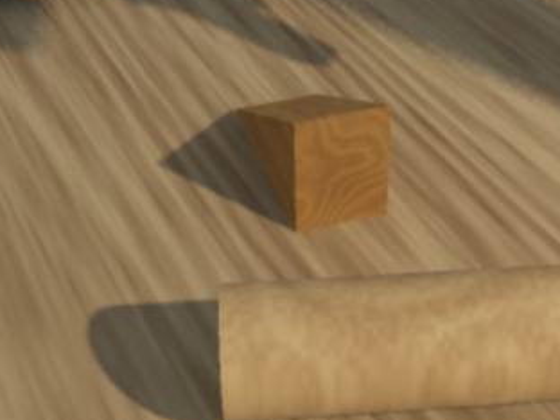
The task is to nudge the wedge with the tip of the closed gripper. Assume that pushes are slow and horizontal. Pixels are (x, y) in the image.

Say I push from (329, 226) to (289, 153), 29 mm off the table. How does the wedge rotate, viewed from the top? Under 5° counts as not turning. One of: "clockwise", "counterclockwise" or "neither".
clockwise
